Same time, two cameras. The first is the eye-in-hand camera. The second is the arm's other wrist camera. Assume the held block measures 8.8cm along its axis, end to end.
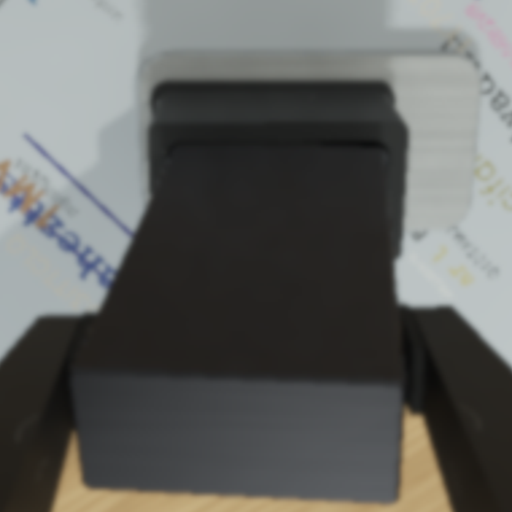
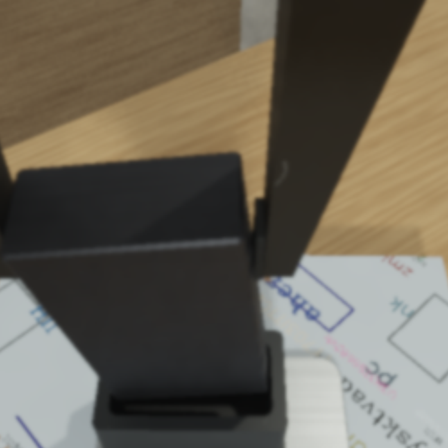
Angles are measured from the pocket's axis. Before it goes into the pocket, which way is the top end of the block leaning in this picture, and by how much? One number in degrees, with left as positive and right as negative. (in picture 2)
7°
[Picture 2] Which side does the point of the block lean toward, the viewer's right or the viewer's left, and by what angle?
The viewer's right, 7°
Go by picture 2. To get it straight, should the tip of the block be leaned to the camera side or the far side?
Lean it 5° to the camera side.
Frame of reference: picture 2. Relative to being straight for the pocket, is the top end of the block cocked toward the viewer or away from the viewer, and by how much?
Toward the viewer, 5°
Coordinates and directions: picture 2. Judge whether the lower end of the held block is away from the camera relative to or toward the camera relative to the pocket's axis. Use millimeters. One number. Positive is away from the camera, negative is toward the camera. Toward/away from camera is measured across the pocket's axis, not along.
2.6
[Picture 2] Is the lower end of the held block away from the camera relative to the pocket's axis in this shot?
yes
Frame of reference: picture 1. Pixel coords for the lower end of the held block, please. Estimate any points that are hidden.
(278, 191)
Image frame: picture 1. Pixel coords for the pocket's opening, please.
(277, 194)
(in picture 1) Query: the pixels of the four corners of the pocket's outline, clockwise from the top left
(166, 141), (390, 140), (384, 244), (169, 246)
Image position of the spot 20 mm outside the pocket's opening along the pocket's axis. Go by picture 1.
(281, 224)
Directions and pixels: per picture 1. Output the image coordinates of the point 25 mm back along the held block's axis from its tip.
(269, 241)
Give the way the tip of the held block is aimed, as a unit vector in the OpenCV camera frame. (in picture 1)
[0.10, -0.43, 0.90]
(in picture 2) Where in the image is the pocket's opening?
(192, 377)
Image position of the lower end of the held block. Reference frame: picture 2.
(191, 362)
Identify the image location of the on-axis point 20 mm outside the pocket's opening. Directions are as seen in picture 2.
(189, 348)
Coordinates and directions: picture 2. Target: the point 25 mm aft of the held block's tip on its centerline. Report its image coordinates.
(177, 330)
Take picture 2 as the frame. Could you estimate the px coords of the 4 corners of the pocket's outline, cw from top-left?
(116, 340), (270, 341), (273, 416), (106, 415)
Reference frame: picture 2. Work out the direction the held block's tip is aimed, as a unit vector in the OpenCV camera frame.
[0.10, 0.53, 0.84]
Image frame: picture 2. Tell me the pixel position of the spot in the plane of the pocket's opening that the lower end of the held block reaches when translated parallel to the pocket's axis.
(192, 369)
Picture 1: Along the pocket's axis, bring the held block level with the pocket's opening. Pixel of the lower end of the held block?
(277, 183)
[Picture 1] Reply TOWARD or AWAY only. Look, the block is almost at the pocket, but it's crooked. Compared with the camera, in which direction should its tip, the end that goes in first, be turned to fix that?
AWAY
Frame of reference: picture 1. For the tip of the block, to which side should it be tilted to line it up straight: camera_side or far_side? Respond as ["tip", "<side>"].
["tip", "far_side"]
